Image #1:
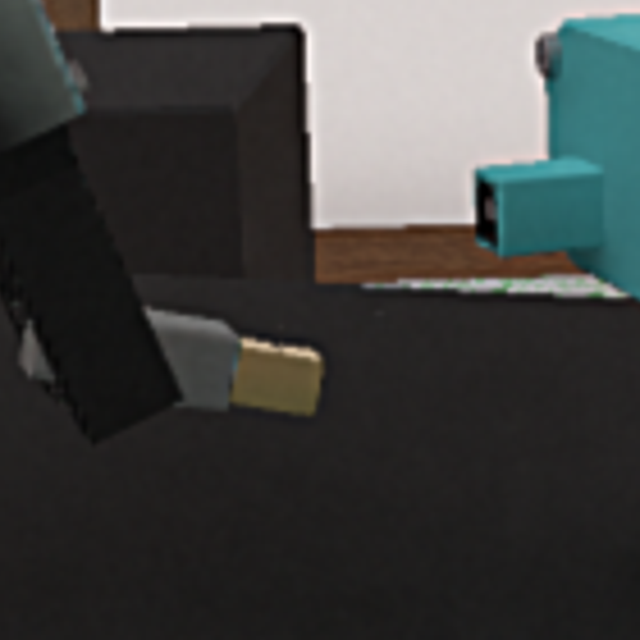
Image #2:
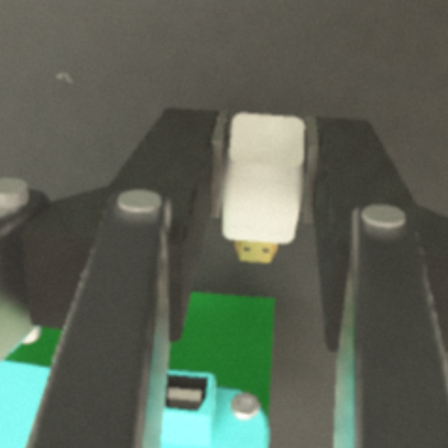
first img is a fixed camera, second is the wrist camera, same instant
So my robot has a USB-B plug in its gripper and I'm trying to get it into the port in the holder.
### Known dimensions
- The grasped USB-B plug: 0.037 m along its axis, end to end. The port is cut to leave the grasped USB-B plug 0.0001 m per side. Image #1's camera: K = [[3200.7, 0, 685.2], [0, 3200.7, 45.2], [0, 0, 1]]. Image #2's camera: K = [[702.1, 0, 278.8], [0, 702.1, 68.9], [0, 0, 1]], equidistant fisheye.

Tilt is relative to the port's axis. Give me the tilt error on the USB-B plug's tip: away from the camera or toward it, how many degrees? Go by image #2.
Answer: Away from the camera, 16°
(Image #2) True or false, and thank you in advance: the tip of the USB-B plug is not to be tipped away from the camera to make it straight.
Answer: True
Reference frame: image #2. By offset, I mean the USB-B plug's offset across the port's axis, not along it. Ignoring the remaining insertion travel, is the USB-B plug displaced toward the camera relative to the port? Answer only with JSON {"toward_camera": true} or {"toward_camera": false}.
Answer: {"toward_camera": false}
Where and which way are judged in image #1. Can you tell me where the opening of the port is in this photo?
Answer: [486, 212]
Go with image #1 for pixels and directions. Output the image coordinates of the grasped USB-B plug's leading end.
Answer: [313, 382]
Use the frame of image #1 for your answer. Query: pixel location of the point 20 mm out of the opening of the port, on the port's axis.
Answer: [335, 227]
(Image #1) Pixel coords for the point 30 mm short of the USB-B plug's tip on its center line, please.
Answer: [89, 345]
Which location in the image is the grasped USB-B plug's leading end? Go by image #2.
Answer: [256, 245]
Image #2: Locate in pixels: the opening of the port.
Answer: [184, 392]
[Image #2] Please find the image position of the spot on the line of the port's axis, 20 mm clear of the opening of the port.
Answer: [179, 338]
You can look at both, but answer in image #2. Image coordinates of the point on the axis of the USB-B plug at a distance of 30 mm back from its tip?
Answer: [264, 165]
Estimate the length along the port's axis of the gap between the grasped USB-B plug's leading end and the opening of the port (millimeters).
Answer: 20.7 mm
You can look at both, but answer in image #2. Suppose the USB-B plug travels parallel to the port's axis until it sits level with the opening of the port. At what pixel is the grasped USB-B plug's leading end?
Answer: [252, 306]
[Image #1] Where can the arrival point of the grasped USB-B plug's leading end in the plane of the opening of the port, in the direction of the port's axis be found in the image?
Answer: [464, 365]
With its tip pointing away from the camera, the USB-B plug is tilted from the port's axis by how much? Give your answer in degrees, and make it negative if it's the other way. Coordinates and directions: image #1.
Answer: 2
